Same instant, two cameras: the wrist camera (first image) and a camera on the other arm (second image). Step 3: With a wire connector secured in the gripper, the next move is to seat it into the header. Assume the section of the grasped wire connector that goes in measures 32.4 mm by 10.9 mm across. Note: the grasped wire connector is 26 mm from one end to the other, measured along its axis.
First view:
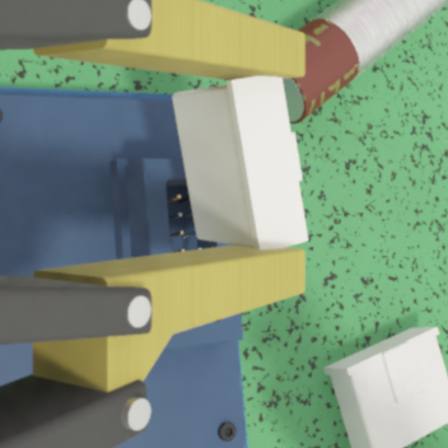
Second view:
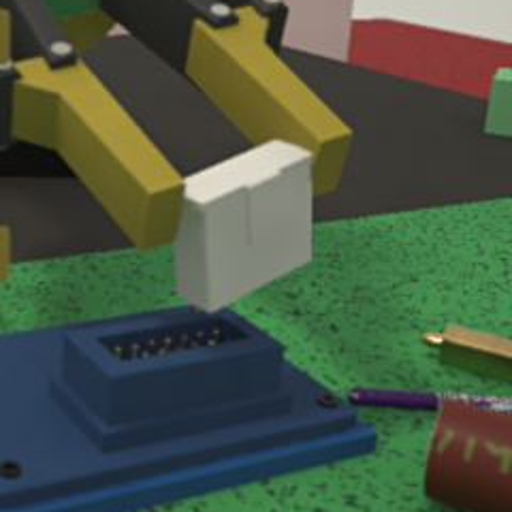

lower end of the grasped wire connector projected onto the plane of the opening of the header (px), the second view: (240, 324)
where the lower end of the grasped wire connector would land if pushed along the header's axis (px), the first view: (184, 171)
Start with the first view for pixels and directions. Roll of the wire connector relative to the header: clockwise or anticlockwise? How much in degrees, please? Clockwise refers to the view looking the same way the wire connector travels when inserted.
11 degrees anticlockwise
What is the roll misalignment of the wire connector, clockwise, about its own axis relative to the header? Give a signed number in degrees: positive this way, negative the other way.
-11
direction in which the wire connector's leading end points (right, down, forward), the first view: [-0.57, 0.00, 0.82]
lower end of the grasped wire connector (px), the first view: (205, 162)
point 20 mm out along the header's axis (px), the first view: (234, 240)
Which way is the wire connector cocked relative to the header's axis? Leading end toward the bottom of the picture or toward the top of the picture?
up
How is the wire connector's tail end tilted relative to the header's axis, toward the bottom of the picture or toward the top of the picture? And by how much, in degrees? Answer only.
11 degrees down
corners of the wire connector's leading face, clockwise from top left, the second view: (174, 295), (276, 244), (313, 260), (210, 314)
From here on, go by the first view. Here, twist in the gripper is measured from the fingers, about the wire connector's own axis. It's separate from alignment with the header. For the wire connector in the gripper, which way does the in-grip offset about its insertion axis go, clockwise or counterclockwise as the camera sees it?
counterclockwise
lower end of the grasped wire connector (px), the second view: (245, 277)
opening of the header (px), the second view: (173, 337)
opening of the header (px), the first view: (194, 249)
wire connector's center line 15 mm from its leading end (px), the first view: (240, 162)
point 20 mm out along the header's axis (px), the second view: (180, 252)
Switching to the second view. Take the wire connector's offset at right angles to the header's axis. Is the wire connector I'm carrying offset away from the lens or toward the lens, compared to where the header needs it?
It's offset away from the lens.
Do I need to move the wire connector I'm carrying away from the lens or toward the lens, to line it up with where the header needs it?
I need to move it toward the lens.
